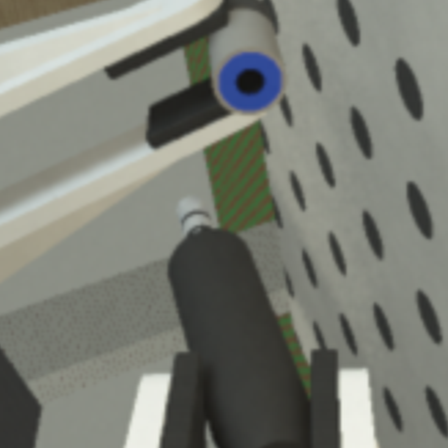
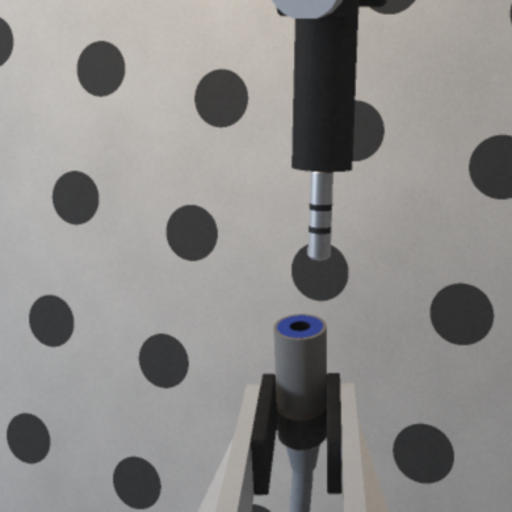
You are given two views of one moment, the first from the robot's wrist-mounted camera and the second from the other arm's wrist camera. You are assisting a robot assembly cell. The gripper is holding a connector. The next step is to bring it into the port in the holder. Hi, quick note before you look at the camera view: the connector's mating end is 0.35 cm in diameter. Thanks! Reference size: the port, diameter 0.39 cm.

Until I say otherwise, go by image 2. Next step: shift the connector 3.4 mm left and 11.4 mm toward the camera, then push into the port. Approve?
Not yet. That move goes the wrong way. Swing the connector's tail end 3 degrees left and 6 degrees toward the camera, pivoting on its leading end. Shift the connector 3.4 mm left and 11.4 mm away from the camera. Then push it straight in.
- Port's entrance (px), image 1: [250, 81]
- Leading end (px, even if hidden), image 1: [190, 207]
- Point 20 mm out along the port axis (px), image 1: [263, 147]
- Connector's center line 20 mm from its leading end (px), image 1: [219, 295]
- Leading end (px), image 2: [319, 258]
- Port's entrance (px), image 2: [300, 326]
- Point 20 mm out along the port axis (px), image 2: [297, 221]
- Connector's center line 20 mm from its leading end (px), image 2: [323, 128]
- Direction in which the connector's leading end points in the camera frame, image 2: [-0.04, 0.99, 0.17]
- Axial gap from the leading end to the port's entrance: 17.7 mm
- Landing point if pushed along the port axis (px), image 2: [320, 359]
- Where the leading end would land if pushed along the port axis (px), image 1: [186, 143]
